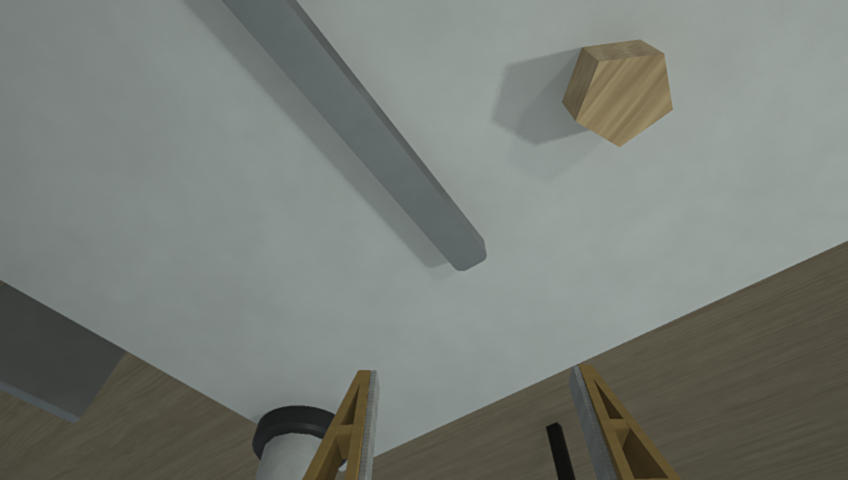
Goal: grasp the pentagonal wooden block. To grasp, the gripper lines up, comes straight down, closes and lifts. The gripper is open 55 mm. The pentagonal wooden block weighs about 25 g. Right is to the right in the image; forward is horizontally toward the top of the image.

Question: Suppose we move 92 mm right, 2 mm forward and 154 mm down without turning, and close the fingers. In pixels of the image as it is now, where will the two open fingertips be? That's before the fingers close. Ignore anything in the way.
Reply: (564, 148) and (663, 145)

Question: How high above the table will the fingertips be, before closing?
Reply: 10 mm

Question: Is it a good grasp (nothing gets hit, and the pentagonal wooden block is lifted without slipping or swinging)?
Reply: No

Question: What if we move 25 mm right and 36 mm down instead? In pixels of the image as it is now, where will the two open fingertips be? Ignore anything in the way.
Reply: (457, 294) and (613, 289)

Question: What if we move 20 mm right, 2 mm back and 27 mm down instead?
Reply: (444, 316) and (608, 312)
